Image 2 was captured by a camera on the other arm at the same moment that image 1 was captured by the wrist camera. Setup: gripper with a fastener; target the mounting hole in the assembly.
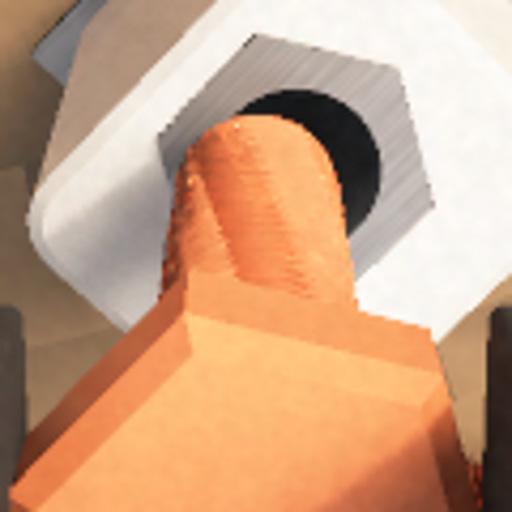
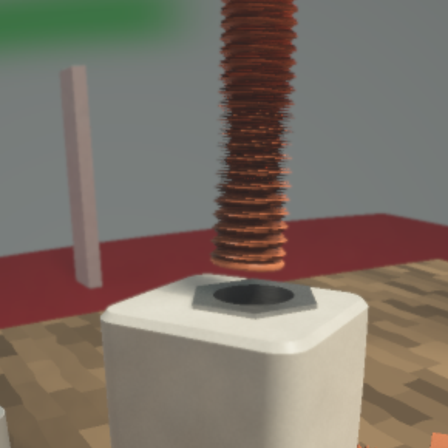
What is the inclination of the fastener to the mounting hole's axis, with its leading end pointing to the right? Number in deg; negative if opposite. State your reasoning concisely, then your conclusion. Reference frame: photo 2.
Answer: Leading end at (247, 264)
50 mm back along its center line: (257, 71)
If it were straight, that would be at (240, 70)
The difference has a component of 17.2 px to the right
At about 4.01 px/mm, that's 17.2 / 4.01 = 4.3 mm
Its rear end leans asin(4.3 / 50) = 5° that way, so its leading end points to the left
So: -5

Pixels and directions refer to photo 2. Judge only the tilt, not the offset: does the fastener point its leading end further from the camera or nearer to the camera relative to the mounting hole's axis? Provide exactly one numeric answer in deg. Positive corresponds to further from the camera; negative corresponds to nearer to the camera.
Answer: -1

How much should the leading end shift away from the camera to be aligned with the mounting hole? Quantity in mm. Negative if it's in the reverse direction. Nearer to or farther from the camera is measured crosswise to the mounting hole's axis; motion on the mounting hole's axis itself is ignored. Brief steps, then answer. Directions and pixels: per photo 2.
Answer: Photo 2: leading end at (247, 264), mounting hole at (253, 294)
Photo 1: leading end at (257, 193), mounting hole at (296, 173)
Let g be the gap along the axis, d the offset away from photo 2's camera, and s the offset to the right in photo 2
s ≈ -1.7 mm
In photo 2 it looks 7.8 mm out along the axis: 0.97 g + 0.25 d = 7.8
In photo 1 it looks -4.8 mm across the axis (right is positive): -0.95 d + 0.32 s = -4.8
Solving: g = 6.9 mm, d = 4.5 mm
So: -4.5
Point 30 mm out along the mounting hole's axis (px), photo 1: (301, 252)
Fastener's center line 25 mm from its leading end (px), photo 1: (257, 242)
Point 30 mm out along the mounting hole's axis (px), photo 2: (251, 177)
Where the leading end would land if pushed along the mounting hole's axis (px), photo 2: (247, 289)
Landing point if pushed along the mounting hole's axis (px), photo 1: (257, 176)
